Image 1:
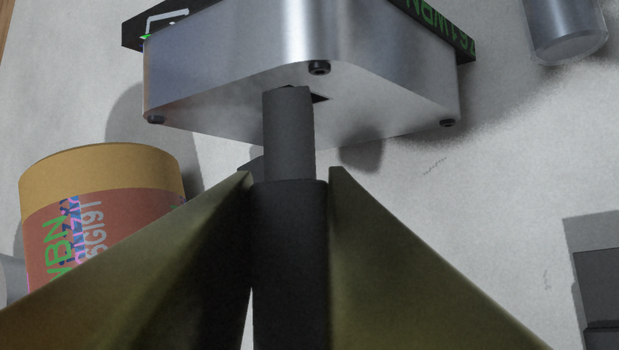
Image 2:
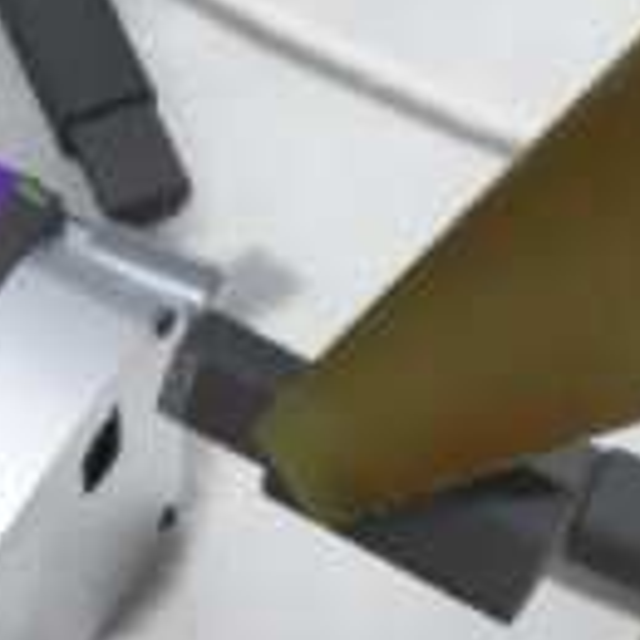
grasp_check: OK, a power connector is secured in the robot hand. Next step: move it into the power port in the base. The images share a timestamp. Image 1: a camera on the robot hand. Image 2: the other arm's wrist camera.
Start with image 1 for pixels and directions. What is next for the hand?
Roll the power connector 35° counterclockwise, as seen from its rear end. Shift the power connector 1 mm right and 18 mm away from the camera. Then guide it straight in.
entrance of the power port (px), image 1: [294, 96]
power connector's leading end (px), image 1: [288, 98]
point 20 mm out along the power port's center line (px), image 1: [297, 180]
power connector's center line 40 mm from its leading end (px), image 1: [295, 303]
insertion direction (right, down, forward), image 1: [-0.04, -0.99, 0.16]
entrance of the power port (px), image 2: [101, 454]
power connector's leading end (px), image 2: [178, 365]
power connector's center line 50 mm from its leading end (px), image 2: [509, 542]
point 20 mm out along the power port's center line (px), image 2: [226, 522]
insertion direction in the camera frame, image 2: [-0.86, -0.48, 0.18]
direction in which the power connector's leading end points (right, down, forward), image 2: [-0.86, -0.48, 0.18]
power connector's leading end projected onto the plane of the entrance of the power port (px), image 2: [139, 344]
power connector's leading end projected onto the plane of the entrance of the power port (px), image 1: [287, 69]
